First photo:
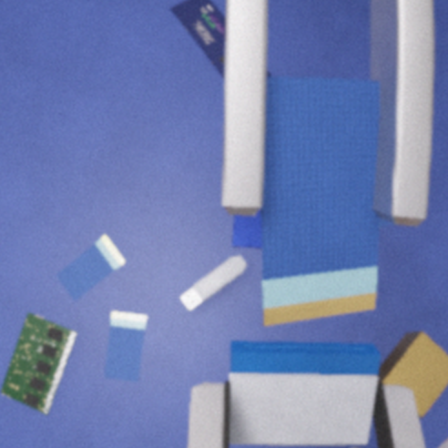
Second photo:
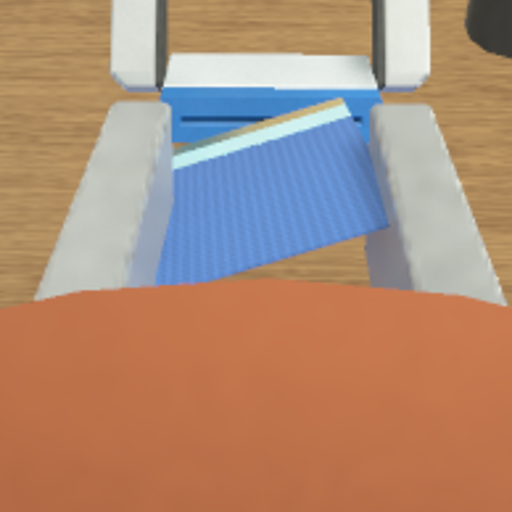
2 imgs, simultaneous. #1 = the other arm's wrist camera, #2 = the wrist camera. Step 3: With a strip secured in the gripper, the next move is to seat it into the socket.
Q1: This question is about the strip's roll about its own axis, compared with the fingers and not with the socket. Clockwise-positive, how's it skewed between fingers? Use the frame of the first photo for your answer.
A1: -16.8°

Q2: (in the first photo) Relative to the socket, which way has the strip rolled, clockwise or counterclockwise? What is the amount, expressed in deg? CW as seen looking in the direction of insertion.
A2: counterclockwise, 16.6 deg

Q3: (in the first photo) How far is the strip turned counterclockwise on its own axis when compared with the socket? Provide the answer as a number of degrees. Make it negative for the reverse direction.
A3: 16.6

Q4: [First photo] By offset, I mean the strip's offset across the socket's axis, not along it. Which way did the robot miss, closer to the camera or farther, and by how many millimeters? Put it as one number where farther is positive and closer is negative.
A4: -1.6 mm

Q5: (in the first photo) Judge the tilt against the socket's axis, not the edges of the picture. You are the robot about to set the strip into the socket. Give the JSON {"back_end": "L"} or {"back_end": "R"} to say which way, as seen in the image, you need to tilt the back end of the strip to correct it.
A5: {"back_end": "R"}

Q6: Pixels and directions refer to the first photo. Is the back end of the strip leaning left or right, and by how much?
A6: Left, 2.7°

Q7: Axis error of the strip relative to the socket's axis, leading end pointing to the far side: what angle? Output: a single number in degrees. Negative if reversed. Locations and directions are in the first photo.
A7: 5.0

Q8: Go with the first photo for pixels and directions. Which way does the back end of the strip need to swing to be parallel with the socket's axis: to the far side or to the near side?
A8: far side
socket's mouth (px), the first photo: [305, 347]
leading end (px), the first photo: [321, 316]
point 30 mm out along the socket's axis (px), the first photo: [313, 215]
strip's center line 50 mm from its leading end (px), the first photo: [320, 80]
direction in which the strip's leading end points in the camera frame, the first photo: [0.06, 0.90, 0.42]
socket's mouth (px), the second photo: [270, 120]
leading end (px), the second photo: [252, 125]
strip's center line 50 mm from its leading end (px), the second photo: [280, 256]
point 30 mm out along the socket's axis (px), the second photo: [272, 200]
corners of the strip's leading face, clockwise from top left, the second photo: [167, 150], [336, 98], [337, 101], [168, 152]
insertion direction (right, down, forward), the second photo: [0.01, -0.32, 0.95]
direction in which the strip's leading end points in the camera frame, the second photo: [-0.05, -0.25, 0.97]
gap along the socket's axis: 8.1 mm
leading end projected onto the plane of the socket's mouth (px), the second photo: [252, 107]
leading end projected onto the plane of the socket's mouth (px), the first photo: [318, 351]

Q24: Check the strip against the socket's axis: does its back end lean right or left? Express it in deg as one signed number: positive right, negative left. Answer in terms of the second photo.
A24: 3.6

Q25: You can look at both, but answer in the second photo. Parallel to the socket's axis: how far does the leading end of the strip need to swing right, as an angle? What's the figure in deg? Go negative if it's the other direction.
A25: 3.6
